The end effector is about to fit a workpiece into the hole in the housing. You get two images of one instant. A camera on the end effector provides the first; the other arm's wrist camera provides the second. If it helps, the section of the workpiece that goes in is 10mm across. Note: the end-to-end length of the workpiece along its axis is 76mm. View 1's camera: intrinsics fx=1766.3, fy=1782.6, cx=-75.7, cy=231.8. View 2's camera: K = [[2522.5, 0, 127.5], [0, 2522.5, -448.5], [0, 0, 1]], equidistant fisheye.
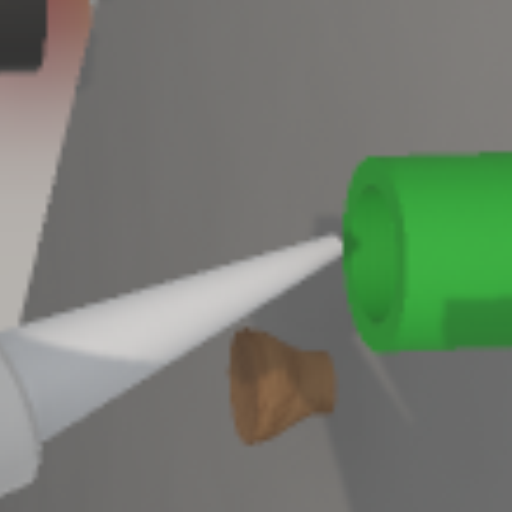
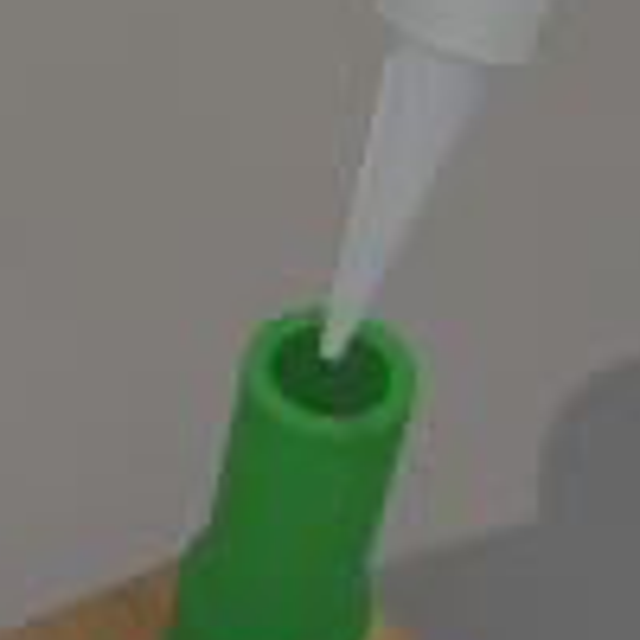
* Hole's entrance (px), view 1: (373, 254)
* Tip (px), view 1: (336, 245)
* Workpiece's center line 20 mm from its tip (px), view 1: (143, 331)
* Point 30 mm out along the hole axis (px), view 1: (33, 267)
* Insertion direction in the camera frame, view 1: [1.00, -0.04, 0.08]
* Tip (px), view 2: (329, 355)
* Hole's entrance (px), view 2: (330, 371)
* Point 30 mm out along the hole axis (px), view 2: (384, 147)
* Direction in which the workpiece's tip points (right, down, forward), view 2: [-0.30, 0.94, 0.14]
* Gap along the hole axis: 3.1 mm
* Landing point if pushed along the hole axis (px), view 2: (323, 376)
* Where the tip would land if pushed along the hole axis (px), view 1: (371, 243)

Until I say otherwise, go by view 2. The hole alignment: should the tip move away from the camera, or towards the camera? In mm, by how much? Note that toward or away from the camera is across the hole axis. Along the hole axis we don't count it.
0.9 mm away

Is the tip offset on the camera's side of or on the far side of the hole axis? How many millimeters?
0.9 mm to the camera's side

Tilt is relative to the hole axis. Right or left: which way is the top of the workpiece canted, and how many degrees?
Right, 7 degrees

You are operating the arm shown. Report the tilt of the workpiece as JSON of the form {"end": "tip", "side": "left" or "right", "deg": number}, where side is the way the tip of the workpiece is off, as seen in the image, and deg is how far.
{"end": "tip", "side": "left", "deg": 7}

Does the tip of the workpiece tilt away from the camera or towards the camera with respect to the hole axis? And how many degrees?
23° towards

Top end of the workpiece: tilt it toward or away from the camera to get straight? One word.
toward
